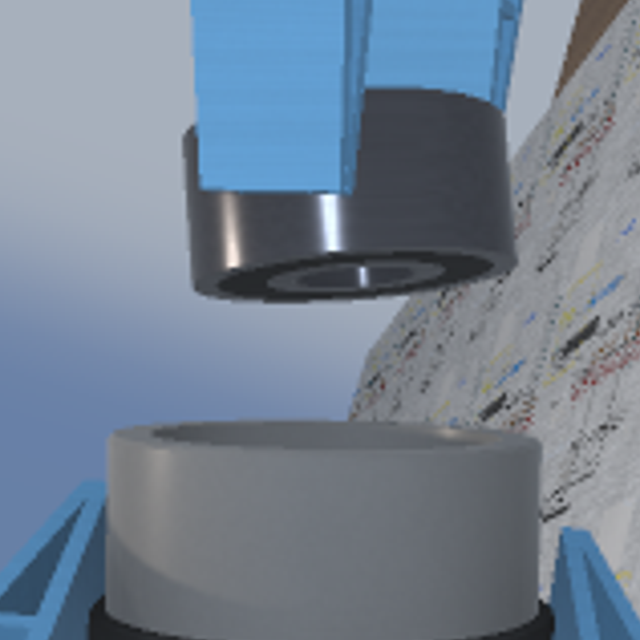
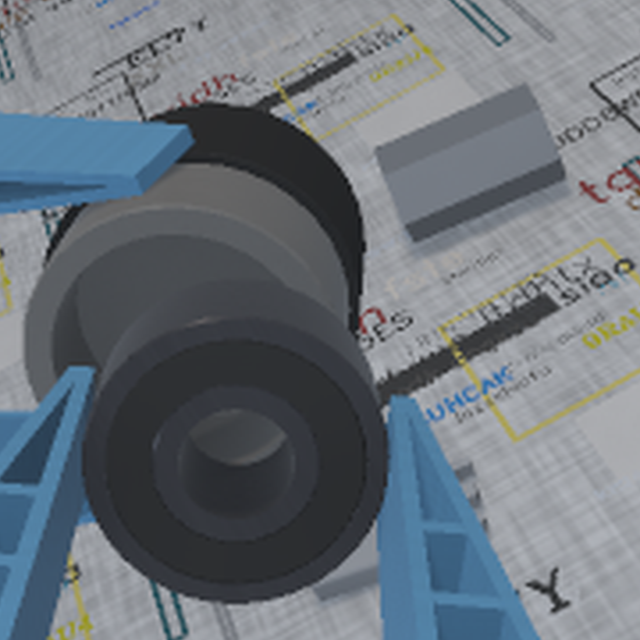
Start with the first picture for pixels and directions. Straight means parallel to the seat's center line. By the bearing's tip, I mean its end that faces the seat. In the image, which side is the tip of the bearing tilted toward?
Right

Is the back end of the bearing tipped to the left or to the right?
left

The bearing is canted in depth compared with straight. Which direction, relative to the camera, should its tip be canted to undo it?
Away from the camera

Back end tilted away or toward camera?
away

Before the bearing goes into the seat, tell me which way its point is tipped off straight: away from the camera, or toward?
Toward

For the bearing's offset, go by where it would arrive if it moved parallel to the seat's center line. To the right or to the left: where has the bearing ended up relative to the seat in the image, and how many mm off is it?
To the right, 2.5 mm

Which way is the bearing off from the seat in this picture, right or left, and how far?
Right, 2.5 mm

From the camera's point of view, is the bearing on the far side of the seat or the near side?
The far side

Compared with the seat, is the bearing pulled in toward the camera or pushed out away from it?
Pushed out
